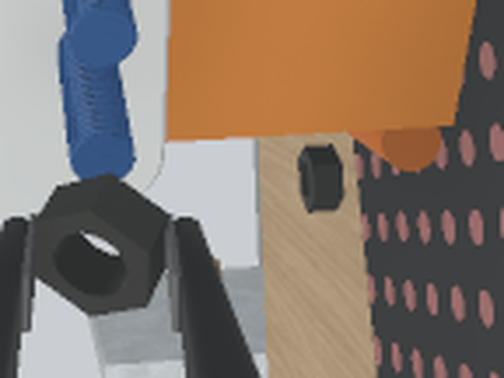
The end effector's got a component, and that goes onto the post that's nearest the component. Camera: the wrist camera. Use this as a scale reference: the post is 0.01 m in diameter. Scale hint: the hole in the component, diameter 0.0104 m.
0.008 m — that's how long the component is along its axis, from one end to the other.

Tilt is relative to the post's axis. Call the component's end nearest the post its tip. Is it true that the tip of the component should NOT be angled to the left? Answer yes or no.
no

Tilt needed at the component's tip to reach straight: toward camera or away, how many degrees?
Toward, 4°
